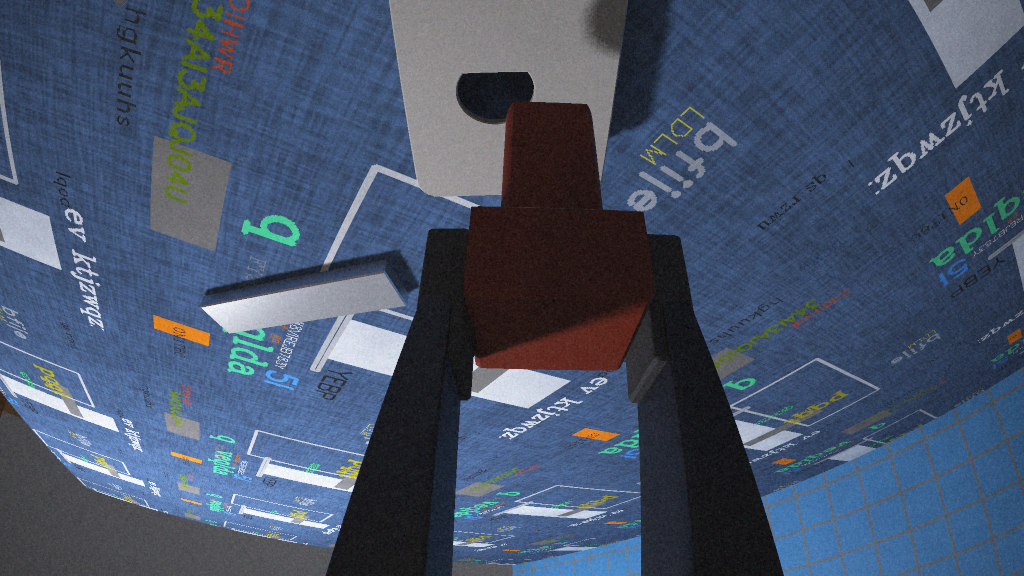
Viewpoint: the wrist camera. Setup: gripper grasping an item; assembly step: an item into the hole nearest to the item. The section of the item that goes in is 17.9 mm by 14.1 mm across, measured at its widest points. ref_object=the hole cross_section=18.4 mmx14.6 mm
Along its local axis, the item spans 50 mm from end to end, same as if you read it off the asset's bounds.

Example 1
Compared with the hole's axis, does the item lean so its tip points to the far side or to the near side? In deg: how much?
4.8° to the near side
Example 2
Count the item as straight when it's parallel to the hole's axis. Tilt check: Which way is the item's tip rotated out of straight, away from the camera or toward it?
The tip is rotated 4.8° toward the camera.
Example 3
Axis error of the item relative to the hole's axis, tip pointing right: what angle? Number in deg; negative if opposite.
4.0
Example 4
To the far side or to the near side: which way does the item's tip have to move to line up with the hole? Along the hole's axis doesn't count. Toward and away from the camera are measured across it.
far side
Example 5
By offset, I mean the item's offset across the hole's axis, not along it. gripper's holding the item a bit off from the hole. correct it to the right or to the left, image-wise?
to the left
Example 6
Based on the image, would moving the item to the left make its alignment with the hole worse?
No
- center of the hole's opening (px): (495, 92)
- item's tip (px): (549, 120)
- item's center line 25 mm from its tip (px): (551, 210)
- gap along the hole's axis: 0.0176 m
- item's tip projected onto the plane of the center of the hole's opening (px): (542, 79)
